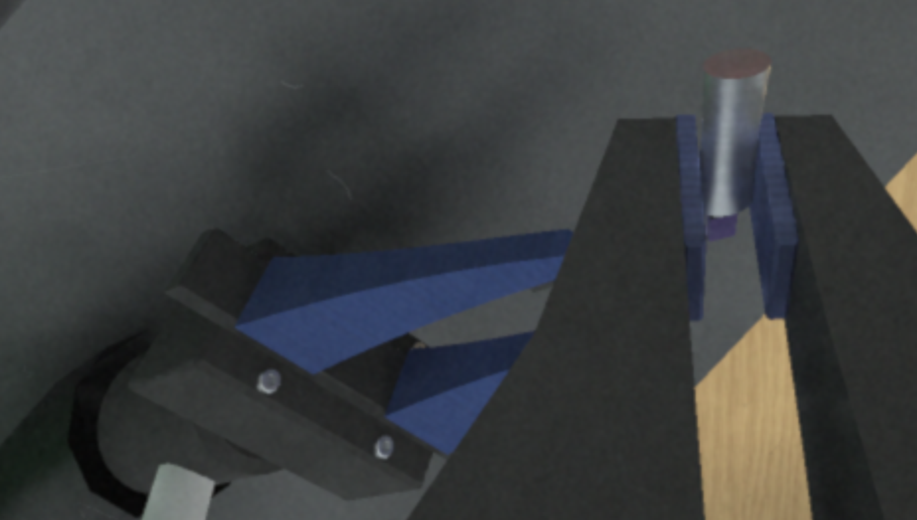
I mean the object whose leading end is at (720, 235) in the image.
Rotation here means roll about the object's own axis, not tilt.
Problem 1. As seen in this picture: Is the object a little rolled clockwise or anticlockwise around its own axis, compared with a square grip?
anticlockwise

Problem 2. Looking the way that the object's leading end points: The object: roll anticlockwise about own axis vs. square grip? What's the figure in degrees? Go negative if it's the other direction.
17

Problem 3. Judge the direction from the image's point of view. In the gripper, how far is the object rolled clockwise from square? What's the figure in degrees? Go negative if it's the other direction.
-17
